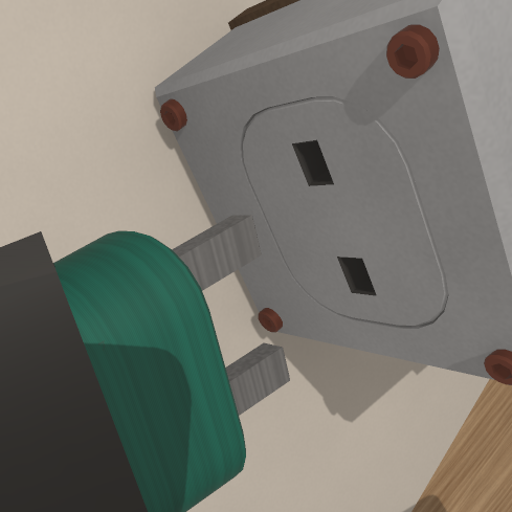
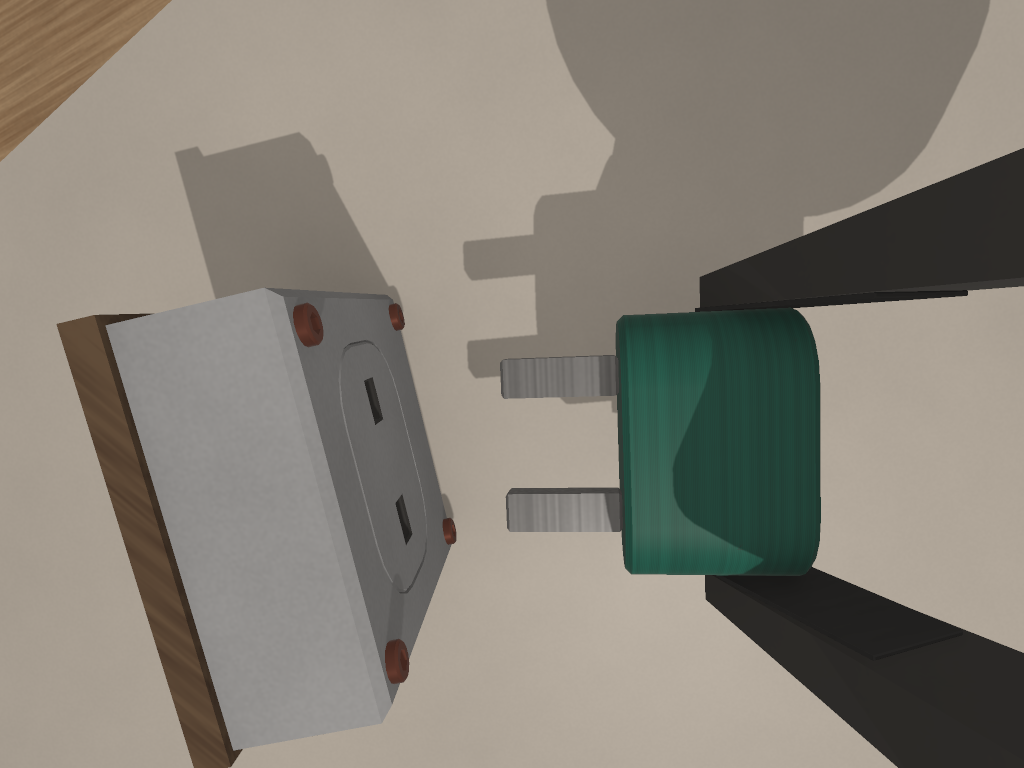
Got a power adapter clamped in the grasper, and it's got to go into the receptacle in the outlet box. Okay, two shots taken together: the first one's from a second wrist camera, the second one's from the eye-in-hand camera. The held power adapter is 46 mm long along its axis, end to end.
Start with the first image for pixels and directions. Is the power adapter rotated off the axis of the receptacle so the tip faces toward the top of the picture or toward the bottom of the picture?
down

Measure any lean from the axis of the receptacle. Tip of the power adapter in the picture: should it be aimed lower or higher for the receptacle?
higher

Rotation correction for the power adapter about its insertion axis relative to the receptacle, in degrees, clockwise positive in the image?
-3

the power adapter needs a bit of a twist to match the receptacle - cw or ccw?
ccw

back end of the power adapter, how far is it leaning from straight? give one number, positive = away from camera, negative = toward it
-9°

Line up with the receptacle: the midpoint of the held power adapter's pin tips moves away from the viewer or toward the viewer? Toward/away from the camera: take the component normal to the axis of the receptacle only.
away
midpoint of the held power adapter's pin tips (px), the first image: (264, 299)
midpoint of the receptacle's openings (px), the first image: (335, 222)
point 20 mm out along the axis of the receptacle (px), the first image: (248, 293)
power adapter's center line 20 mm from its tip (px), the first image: (166, 361)
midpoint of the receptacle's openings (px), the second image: (389, 460)
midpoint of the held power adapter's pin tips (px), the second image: (504, 444)
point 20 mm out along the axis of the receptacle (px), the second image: (499, 437)
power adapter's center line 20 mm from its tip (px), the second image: (627, 442)
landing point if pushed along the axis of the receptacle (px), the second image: (381, 470)
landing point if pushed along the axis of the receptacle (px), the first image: (361, 220)

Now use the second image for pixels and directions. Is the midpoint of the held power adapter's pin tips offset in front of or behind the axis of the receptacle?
in front

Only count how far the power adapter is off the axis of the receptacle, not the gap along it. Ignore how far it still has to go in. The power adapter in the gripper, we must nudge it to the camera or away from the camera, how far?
Away from the camera, 5 mm.
